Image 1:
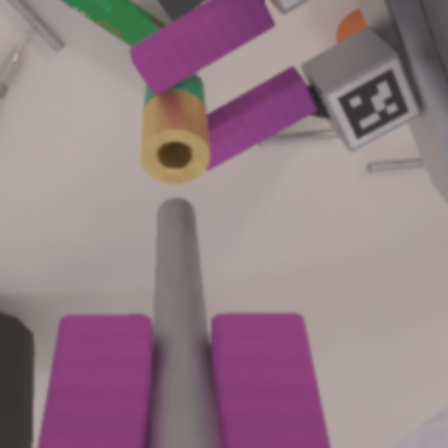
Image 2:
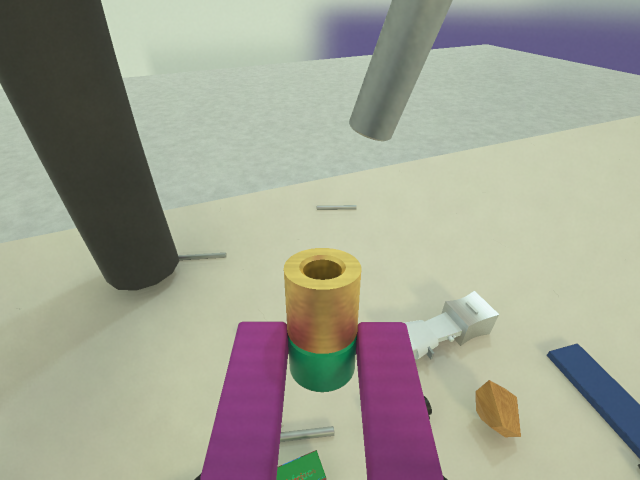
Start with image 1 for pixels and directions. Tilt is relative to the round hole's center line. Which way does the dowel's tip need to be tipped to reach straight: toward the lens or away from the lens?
Toward the lens, by 20°.

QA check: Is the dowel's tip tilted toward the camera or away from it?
The tip is tilted 20° away from the camera.

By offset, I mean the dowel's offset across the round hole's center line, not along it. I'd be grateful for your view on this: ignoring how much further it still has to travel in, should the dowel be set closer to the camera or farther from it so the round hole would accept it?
farther

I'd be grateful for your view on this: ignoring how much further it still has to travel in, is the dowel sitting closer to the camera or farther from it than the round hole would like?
closer

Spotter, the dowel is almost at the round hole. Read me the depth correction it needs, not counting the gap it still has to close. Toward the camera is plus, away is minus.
-6.9 mm
